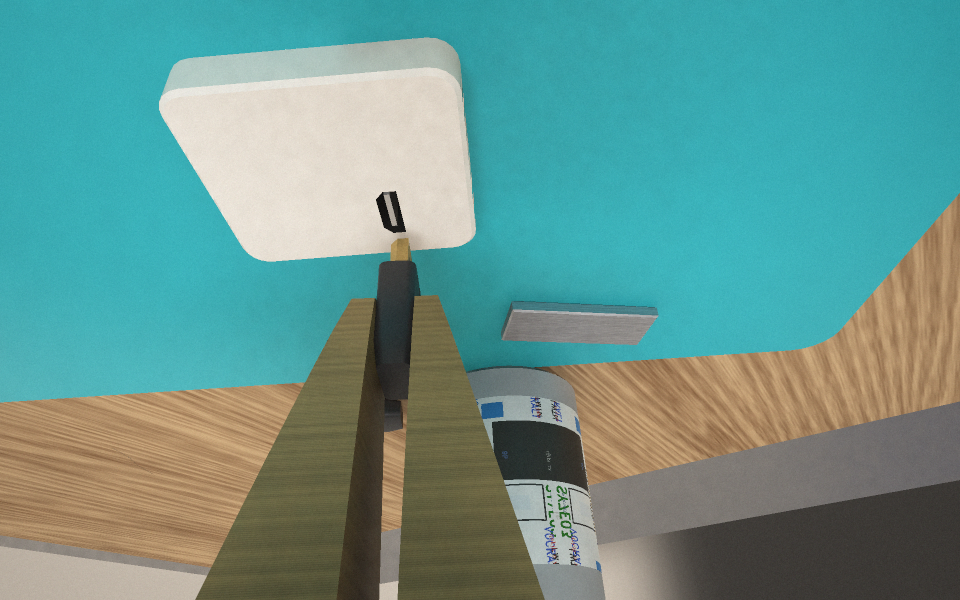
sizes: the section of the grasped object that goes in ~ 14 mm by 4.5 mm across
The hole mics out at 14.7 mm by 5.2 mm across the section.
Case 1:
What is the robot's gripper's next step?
Swing the grasped object's back end 3.1° further from the camera, pivoting on its tip. Roll it 2.8° anticlockwise, as seen from its back end. Shift the grasped object 3.3 mm to the left and 10.5 mm nearer to the camera. Then slide it straight in.
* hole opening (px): [390, 213]
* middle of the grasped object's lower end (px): [402, 256]
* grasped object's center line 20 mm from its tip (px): [399, 321]
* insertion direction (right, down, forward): [-0.05, -0.83, 0.56]
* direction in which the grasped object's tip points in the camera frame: [-0.04, -0.80, 0.60]
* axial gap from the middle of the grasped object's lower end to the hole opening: 5.0 mm
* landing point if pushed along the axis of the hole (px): [403, 241]
